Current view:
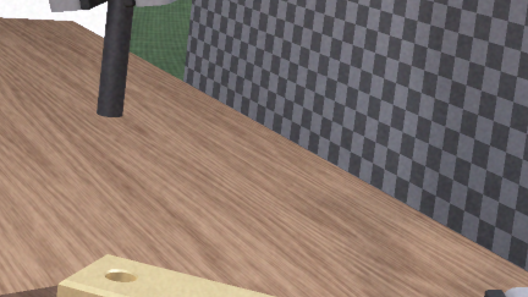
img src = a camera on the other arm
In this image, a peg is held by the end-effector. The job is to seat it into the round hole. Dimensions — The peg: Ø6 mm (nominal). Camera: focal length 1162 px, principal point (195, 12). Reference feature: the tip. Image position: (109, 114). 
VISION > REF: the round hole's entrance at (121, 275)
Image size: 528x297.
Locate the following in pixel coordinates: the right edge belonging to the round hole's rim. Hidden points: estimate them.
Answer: (136, 277)
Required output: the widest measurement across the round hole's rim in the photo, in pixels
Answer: 31 px
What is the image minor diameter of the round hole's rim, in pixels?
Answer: 11 px
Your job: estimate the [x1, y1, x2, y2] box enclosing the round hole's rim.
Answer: [105, 270, 136, 281]
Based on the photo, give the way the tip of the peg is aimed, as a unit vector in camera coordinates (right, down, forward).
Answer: [-0.11, 0.99, 0.13]
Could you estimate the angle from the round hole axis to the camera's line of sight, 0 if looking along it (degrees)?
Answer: 70°
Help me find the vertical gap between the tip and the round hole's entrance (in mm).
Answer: 37.5 mm
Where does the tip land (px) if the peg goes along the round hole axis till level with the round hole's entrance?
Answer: (93, 271)
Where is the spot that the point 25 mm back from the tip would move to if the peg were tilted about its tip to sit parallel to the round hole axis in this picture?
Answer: (120, 6)
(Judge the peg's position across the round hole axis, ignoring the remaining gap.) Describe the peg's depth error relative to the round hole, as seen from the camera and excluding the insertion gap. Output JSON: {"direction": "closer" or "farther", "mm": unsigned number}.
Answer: {"direction": "farther", "mm": 1.3}
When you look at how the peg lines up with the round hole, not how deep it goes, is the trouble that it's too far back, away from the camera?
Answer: Yes
